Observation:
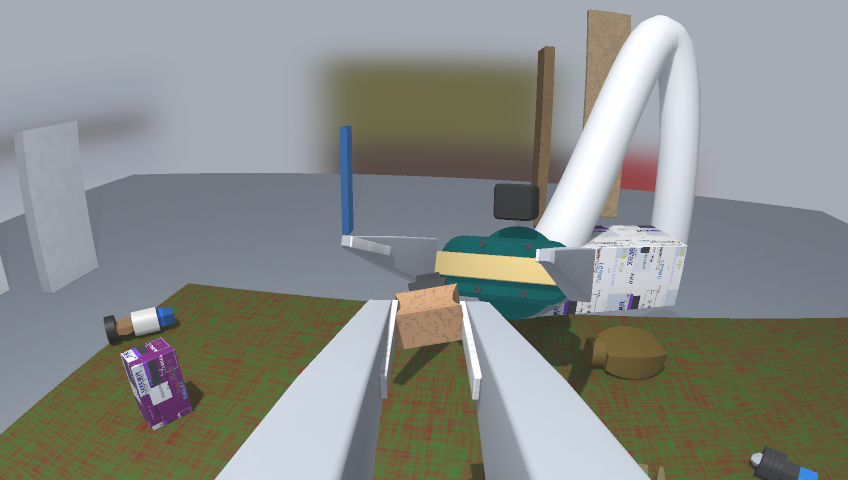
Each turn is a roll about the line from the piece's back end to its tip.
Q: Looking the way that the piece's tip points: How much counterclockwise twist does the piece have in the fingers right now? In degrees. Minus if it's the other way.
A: 11
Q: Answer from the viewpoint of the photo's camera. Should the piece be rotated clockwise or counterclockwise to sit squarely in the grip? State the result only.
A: clockwise
